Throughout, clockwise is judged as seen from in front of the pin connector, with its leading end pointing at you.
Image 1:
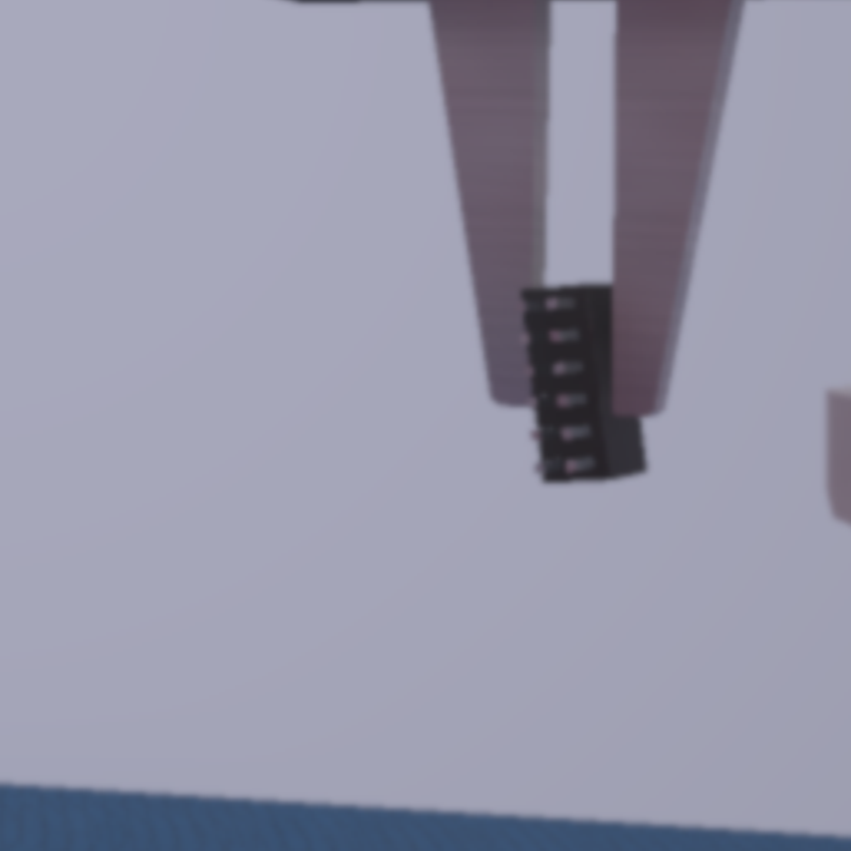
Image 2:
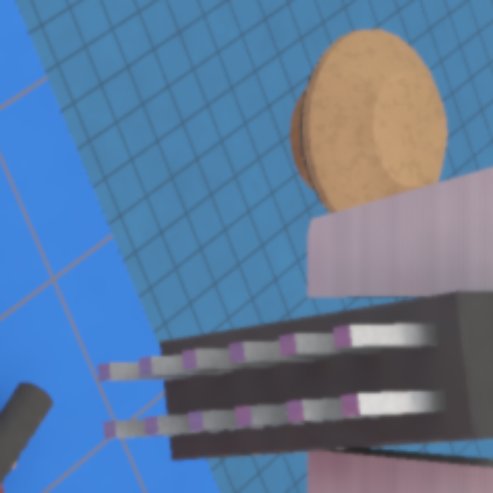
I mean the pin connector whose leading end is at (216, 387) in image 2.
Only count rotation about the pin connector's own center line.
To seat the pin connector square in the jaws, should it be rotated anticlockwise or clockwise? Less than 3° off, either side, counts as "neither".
clockwise
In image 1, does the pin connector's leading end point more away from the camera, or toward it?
toward
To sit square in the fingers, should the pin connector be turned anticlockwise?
no
